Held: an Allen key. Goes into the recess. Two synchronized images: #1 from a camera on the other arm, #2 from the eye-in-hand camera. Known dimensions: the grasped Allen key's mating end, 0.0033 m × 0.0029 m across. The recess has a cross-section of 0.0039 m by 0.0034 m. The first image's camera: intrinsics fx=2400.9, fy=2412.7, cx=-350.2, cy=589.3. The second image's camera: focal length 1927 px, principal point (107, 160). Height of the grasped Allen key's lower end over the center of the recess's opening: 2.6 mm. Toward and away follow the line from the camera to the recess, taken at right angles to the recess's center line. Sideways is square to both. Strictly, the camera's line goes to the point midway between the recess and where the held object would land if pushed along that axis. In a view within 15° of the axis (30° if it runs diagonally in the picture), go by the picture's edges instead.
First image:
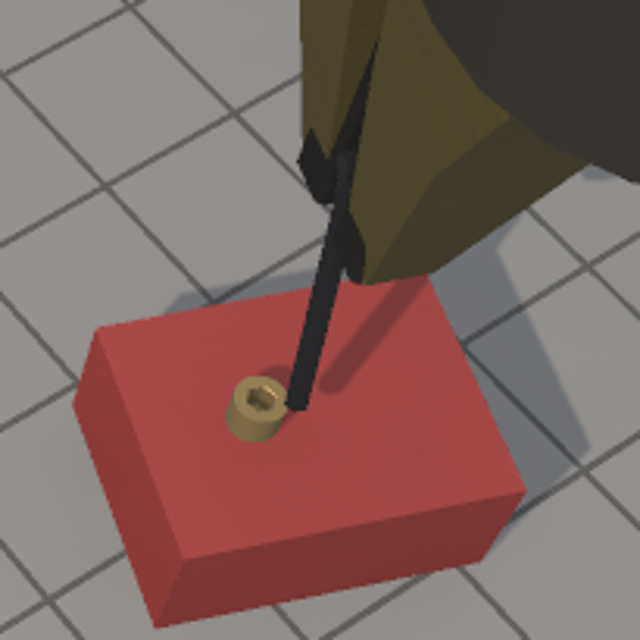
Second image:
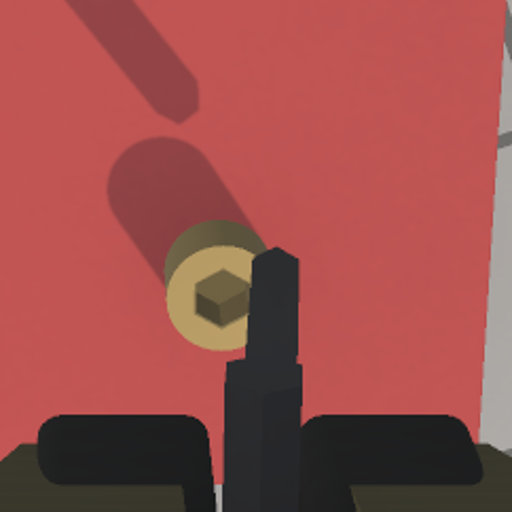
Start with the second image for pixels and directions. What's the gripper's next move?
Tilt the Allen key's tail end 6 degrees right and 2 degrees to the near side, pivoting on its leading end. Shift the Allen key 3.6 mm left and 2.3 mm to the far side. Then guide it straight in.
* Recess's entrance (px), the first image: (261, 399)
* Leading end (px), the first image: (296, 403)
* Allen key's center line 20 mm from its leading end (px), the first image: (321, 301)
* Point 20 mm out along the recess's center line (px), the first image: (300, 308)
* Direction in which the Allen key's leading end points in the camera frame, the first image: [0.07, 0.54, 0.84]
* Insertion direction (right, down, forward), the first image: [-0.01, 0.47, 0.88]
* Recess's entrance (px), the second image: (222, 298)
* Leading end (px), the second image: (275, 269)
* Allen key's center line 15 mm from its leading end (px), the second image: (270, 382)
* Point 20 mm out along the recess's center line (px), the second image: (243, 436)
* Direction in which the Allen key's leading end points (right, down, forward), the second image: [0.10, -0.36, 0.93]
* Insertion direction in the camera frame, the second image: [0.00, -0.30, 0.95]
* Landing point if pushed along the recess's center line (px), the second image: (272, 255)
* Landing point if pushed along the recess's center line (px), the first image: (291, 414)

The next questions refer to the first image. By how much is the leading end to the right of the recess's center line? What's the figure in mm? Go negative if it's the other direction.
+4.2

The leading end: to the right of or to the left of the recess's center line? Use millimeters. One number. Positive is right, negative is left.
+4.2

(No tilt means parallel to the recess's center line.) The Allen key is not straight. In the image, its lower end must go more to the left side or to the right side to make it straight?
left

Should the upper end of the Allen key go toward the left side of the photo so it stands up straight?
No
